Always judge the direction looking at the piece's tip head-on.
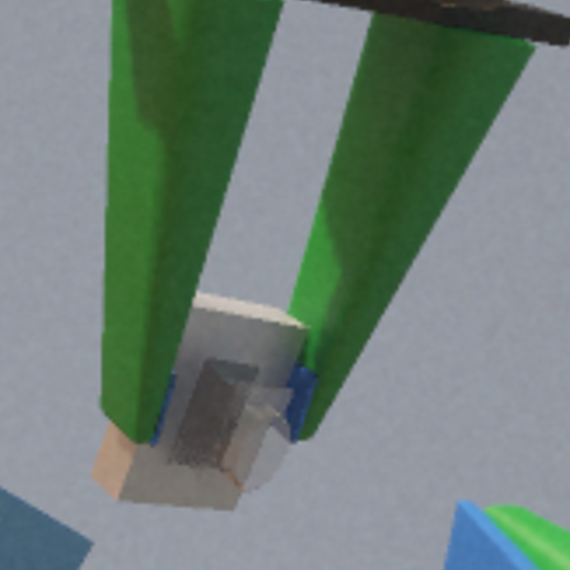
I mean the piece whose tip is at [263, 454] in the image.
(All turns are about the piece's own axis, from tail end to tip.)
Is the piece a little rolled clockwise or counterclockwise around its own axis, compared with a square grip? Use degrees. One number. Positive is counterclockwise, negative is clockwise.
-7

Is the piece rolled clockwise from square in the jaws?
yes
